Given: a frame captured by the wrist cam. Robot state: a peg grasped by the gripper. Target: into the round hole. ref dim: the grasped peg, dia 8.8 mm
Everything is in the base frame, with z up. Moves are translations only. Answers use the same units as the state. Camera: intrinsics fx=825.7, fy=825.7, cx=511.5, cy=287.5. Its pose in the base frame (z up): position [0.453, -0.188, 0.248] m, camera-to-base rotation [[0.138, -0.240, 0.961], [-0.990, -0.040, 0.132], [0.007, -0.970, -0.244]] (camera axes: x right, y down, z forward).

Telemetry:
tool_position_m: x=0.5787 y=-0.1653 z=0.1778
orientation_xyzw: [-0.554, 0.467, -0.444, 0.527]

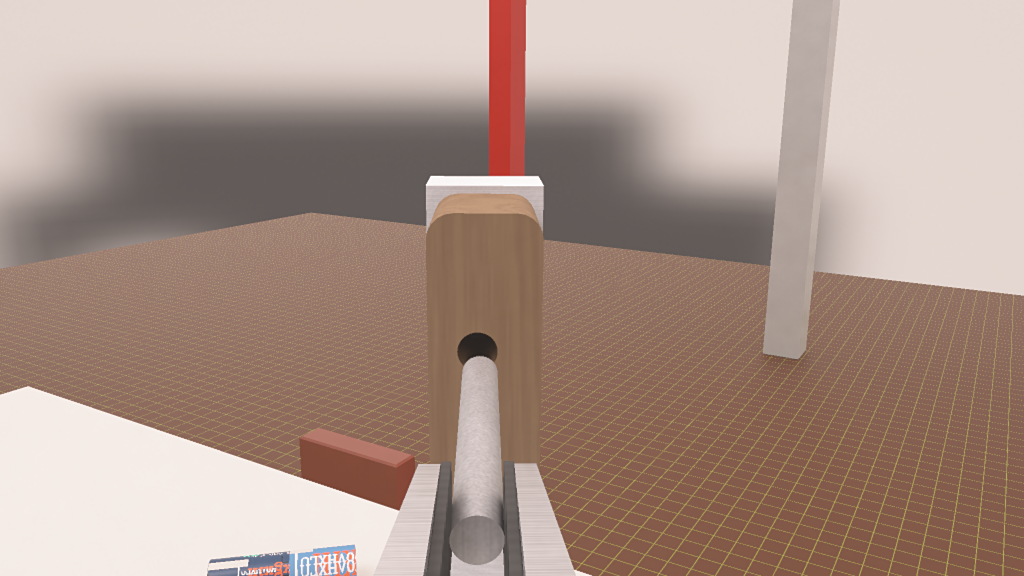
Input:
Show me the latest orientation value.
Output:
[-0.554, 0.467, -0.444, 0.527]
